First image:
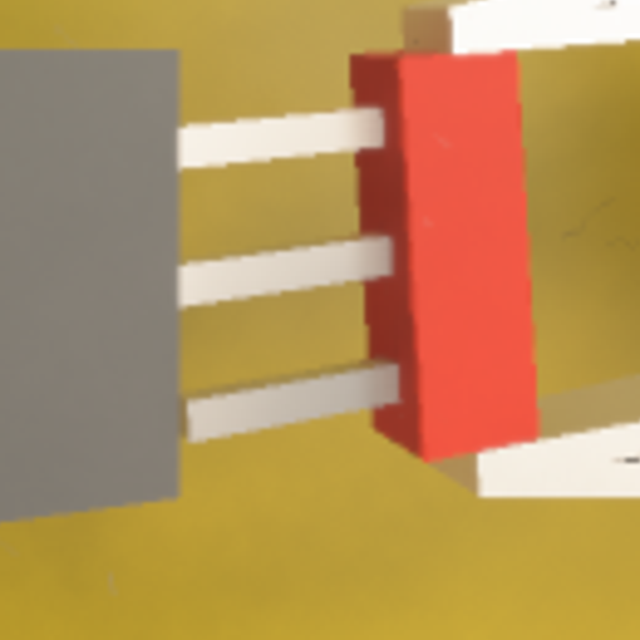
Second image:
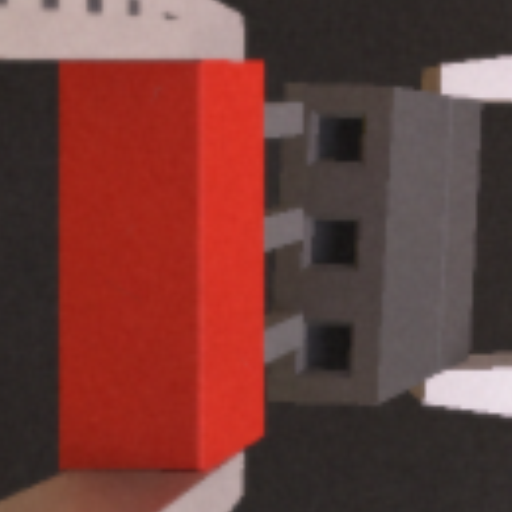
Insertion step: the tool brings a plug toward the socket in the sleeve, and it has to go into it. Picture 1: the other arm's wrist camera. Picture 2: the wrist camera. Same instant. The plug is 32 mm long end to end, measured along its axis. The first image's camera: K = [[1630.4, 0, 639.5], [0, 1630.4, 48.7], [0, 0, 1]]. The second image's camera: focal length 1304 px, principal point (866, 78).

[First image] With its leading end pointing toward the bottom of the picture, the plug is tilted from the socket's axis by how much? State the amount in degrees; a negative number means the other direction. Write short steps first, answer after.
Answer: Leading end at (173, 283)
30 mm back along its center line: (484, 238)
If it were straight, that would be at (485, 261)
The difference has a component of 23.0 px toward the top of the picture
At about 10.38 px/mm, that's 23.0 / 10.38 = 2.2 mm
Its tail end leans asin(2.2 / 30) = 4° that way, so its leading end points toward the bottom of the picture
So: +4

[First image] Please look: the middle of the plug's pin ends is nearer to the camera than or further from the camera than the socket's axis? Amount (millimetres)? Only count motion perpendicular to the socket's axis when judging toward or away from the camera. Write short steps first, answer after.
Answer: The first image: leading end at (173, 283), socket at (159, 265)
The second image: leading end at (287, 223), socket at (331, 242)
Let g be the gap along the axis, d the offset away from the first image's camera, and s the offset downward in the first image
s ≈ 1.6 mm
In the first image it looks 1.2 mm out along the axis: 0.97 g - 0.24 d = 1.2
In the second image it looks 4.3 mm out along the axis: 0.38 g + 0.88 d - 0.29 s = 4.3
Solving: g = 2.3 mm, d = 4.4 mm
So: further, 4.4 mm

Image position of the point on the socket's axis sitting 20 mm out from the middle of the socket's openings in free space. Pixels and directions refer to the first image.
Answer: (382, 250)

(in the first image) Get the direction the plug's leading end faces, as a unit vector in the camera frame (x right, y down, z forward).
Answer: [-0.86, 0.07, -0.50]

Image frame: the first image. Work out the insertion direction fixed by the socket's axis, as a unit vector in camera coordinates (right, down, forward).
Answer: [-0.86, 0.00, -0.50]

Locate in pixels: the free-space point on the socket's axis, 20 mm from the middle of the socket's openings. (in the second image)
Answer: (249, 255)

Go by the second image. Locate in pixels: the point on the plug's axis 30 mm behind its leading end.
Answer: (140, 263)

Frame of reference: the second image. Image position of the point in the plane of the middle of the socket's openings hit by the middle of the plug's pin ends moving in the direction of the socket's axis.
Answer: (296, 222)

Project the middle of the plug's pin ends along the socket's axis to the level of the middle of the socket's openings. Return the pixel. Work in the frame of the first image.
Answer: (147, 285)
